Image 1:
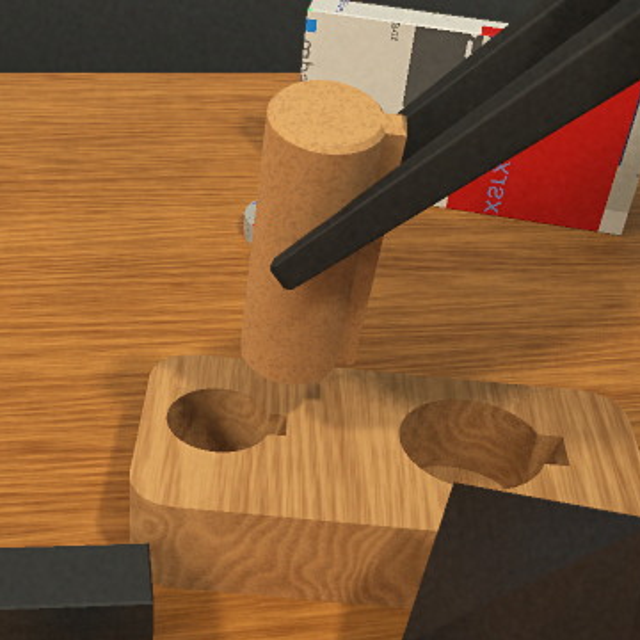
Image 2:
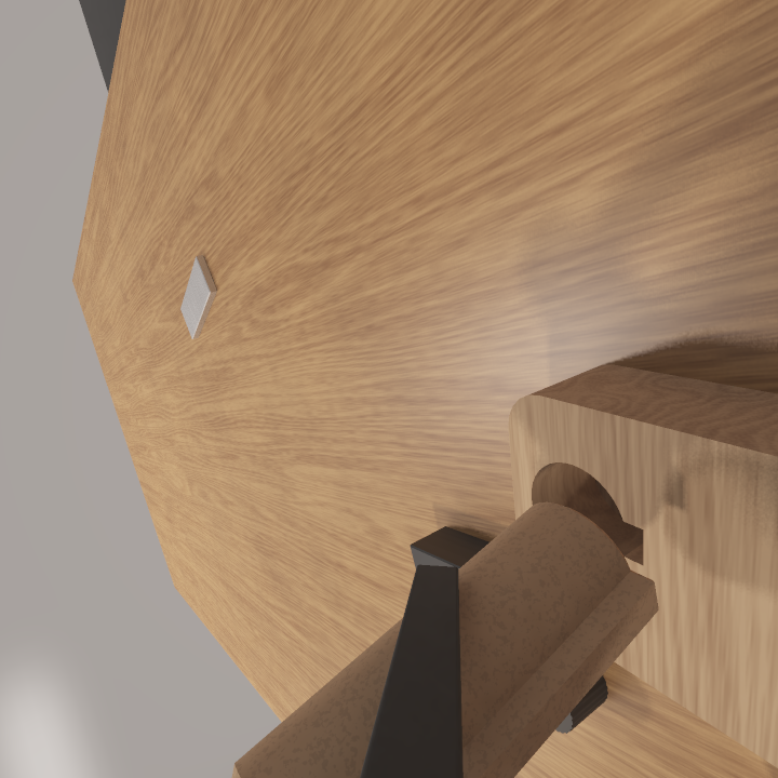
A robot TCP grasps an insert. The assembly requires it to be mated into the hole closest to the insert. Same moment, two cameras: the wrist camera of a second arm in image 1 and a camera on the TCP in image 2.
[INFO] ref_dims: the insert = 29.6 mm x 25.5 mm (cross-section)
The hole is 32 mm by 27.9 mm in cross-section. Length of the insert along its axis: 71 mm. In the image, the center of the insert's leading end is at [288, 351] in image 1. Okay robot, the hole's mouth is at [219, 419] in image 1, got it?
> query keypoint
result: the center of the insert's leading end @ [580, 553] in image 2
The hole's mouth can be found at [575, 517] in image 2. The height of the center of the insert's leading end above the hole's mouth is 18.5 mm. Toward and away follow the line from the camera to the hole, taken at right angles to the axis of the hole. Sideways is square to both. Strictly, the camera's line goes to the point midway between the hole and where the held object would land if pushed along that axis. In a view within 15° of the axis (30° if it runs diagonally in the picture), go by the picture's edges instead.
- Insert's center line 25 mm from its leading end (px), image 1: [300, 278]
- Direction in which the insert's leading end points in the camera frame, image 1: [-0.09, 0.59, 0.80]
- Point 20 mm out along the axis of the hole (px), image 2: [515, 552]
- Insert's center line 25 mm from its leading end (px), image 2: [493, 637]
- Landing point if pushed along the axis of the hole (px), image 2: [637, 516]
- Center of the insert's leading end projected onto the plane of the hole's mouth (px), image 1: [282, 409]
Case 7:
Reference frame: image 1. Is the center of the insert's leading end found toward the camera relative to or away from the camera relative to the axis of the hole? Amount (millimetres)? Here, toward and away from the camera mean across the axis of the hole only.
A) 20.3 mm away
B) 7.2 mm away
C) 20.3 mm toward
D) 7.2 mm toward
B
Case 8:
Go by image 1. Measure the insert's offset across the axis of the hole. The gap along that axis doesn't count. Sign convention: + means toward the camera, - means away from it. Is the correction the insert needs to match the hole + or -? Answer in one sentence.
The correction is +.
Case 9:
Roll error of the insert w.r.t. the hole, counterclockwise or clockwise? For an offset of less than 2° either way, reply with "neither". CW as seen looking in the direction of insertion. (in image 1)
neither
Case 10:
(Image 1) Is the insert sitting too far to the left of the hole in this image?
No
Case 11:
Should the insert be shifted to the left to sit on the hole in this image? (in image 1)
Yes
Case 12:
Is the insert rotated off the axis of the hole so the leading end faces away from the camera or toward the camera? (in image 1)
Away
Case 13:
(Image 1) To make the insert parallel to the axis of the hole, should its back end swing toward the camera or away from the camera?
Away
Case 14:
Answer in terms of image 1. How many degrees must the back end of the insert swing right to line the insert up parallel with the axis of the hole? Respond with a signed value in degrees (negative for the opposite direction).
-1.6
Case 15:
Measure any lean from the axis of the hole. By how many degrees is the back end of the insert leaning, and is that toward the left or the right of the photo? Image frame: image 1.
1.6°, toward the right.
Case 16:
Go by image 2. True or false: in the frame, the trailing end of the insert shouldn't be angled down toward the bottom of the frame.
True
